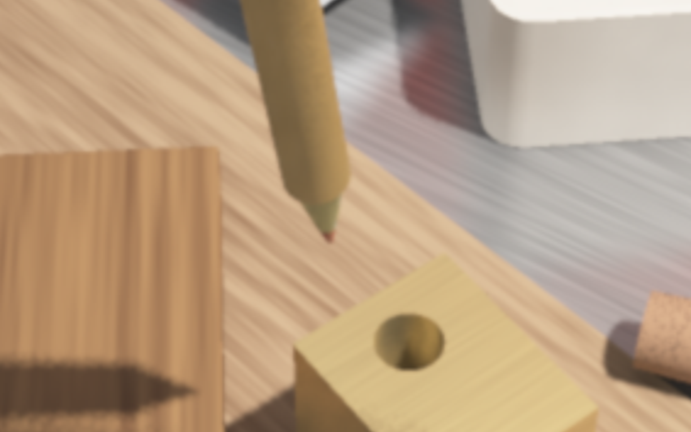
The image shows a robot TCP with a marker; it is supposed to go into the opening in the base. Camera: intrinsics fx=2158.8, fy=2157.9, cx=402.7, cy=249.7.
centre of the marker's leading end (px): (329, 240)
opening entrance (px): (409, 341)
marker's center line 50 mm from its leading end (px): (302, 109)
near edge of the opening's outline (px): (409, 371)
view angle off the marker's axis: 32°
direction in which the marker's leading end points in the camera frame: [0.08, 0.52, 0.85]
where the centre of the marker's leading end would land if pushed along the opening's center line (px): (332, 340)
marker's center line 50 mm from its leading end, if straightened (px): (326, 85)
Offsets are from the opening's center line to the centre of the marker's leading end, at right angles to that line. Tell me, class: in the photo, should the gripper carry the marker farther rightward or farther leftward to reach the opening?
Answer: It should carry it farther rightward.
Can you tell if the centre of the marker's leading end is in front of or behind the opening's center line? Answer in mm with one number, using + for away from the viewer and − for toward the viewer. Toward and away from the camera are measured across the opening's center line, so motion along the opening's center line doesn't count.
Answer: 0
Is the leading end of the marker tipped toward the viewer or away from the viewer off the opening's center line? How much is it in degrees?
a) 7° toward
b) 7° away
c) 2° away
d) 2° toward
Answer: b
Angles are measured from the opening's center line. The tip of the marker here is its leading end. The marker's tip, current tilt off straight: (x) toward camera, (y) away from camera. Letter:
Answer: y
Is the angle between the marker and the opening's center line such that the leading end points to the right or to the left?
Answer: right
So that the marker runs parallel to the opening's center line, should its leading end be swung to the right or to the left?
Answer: left
